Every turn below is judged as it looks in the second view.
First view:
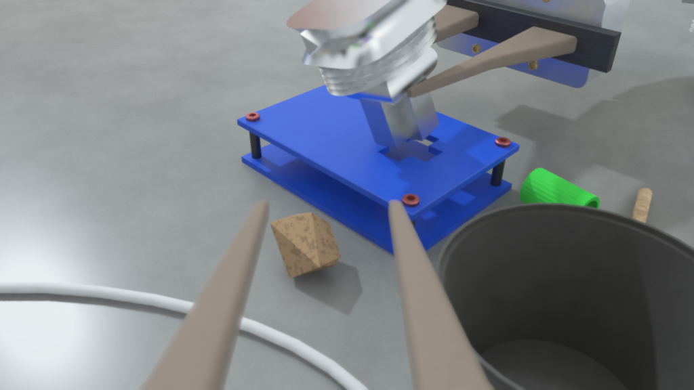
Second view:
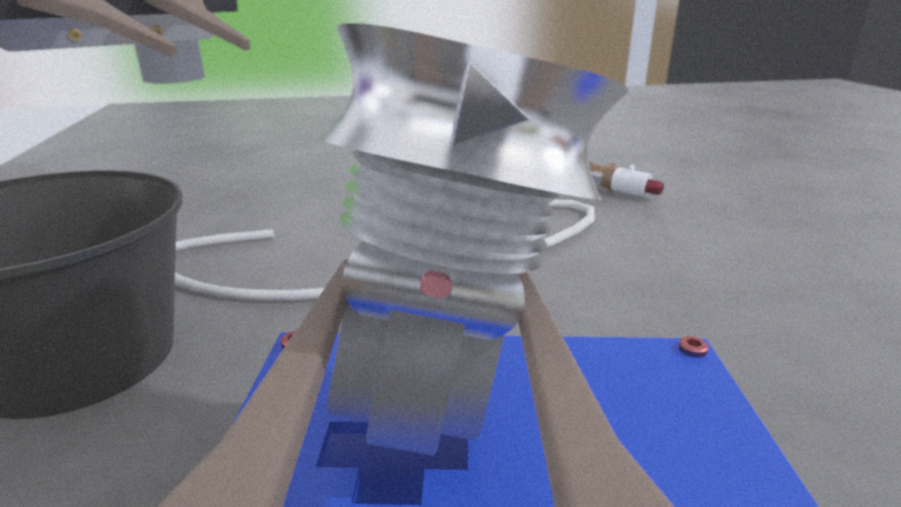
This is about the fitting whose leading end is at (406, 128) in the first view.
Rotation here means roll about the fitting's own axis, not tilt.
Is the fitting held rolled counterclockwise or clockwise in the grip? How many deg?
Counterclockwise, 1.6 deg
